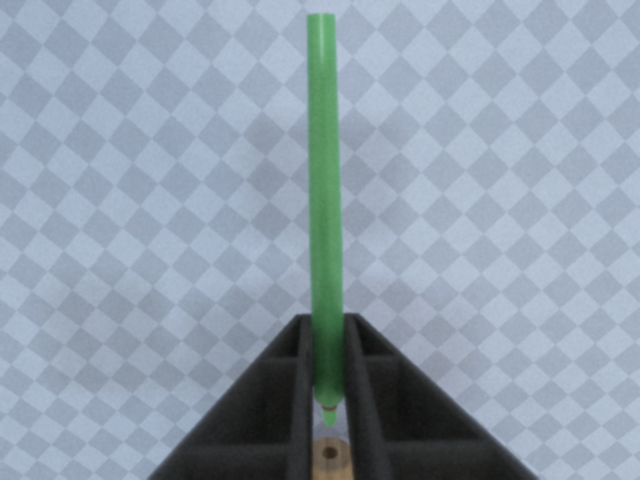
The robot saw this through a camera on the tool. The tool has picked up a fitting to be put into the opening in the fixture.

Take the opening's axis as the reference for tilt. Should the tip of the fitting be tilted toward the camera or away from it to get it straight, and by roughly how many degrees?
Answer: Toward the camera, 2°

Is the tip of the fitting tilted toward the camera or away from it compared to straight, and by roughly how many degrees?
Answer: Away from the camera, 2°

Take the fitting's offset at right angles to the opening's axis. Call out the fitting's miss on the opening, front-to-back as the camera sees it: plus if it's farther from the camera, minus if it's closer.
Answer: -3.5 mm
